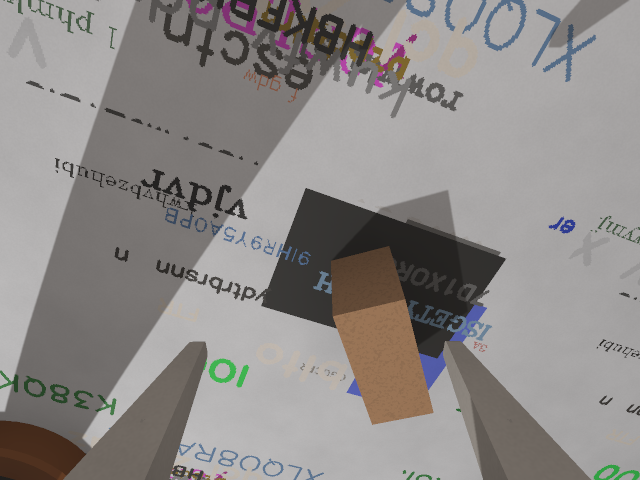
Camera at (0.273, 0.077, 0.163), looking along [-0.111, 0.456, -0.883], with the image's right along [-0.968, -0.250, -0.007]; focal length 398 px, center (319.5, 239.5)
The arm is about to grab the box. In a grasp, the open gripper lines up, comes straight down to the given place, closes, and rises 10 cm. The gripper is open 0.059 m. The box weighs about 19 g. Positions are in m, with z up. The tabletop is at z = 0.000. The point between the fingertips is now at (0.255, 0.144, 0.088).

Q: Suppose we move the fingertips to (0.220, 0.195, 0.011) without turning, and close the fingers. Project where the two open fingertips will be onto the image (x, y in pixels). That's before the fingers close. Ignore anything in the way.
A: (306, 325) and (426, 324)

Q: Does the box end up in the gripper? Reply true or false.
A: true

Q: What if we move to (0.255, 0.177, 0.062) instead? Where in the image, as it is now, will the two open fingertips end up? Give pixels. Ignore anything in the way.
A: (214, 364) and (385, 364)

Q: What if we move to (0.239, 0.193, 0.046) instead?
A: (258, 370) and (405, 370)

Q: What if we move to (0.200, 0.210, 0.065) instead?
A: (341, 453) and (492, 454)

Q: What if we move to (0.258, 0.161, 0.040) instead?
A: (225, 288) and (383, 287)

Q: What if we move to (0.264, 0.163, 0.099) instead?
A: (148, 427) and (390, 428)

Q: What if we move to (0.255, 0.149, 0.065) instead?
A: (224, 303) and (417, 303)

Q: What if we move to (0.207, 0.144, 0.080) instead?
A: (384, 360) and (596, 359)
